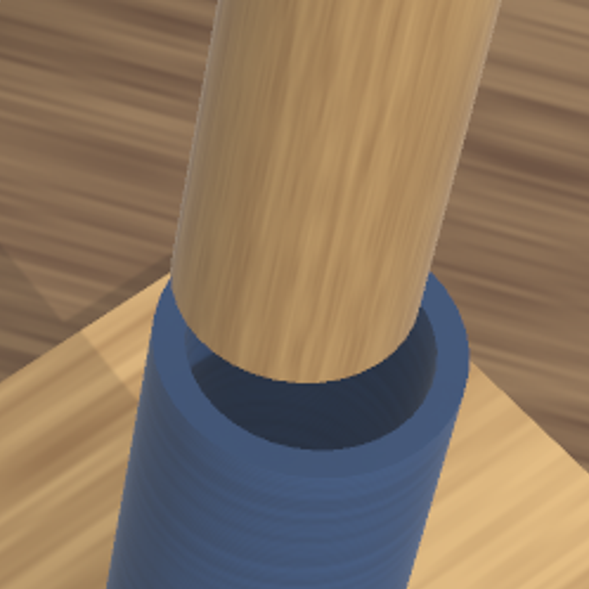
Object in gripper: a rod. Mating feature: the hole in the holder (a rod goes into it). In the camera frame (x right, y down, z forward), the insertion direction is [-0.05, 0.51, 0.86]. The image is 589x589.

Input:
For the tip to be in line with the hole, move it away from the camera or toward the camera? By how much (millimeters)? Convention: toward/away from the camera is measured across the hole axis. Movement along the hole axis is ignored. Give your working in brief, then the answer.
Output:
Tip at [295, 280], hole at [310, 345]
Gap along the axis ≈ 17.2 mm
Pushed straight in, it lands at [272, 387]
Its miss has a component of 49.3 px toward the camera
Scale that way ≈ 8.41 px/mm
Offset = 49.3 / 8.41 = 5.9 mm
=> Away, 5.9 mm
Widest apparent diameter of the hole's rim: 254 px
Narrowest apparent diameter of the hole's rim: 203 px
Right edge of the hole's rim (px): [435, 372]
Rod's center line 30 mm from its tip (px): [342, 70]
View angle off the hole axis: 37°
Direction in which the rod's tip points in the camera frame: [-0.05, 0.52, 0.85]
